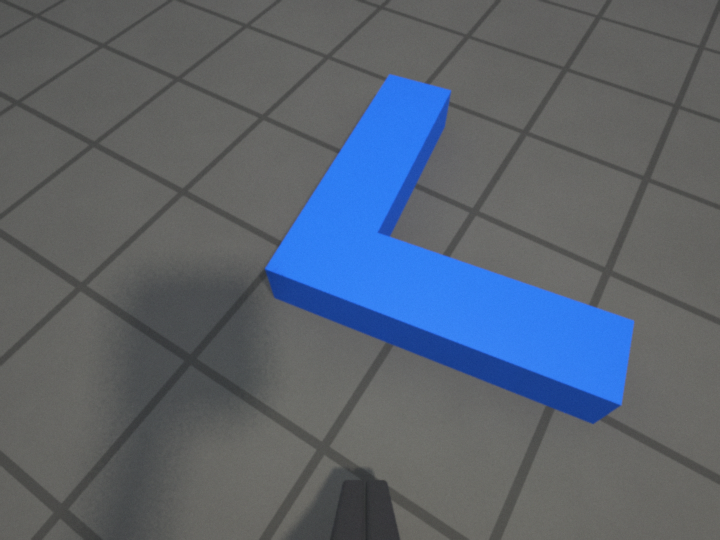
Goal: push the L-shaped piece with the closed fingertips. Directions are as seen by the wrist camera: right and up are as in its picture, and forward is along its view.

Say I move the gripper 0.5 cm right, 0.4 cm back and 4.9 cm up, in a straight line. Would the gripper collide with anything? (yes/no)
no
